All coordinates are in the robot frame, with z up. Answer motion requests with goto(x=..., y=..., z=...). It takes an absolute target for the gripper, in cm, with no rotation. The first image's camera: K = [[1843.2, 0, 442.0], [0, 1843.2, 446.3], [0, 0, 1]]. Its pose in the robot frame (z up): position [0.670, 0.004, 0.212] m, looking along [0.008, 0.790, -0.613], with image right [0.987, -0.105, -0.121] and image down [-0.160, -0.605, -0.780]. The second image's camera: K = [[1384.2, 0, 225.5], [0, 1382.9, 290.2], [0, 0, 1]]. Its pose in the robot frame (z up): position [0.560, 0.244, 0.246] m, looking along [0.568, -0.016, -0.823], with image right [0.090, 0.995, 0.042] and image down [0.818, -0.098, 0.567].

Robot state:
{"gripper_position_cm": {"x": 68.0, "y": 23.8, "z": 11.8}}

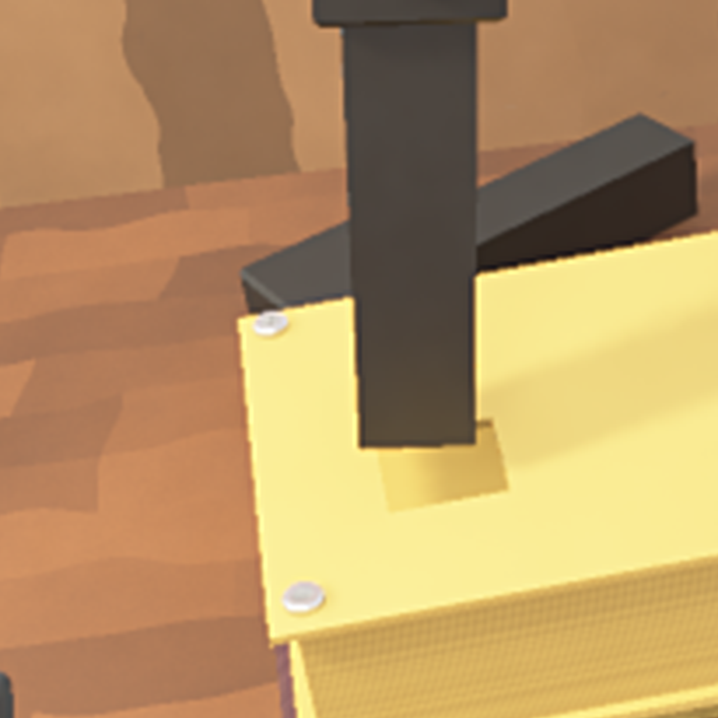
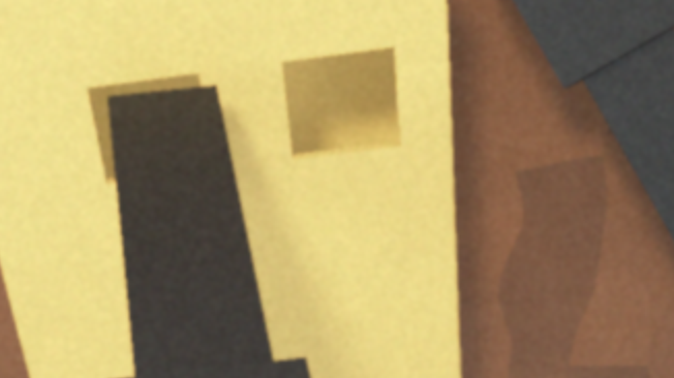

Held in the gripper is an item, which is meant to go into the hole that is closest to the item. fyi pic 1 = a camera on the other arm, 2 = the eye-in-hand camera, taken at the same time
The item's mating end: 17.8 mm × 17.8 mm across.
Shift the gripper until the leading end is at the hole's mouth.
goto(x=68.3, y=23.5, z=11.0)
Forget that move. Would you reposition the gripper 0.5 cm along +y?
goto(x=68.0, y=24.3, z=11.8)
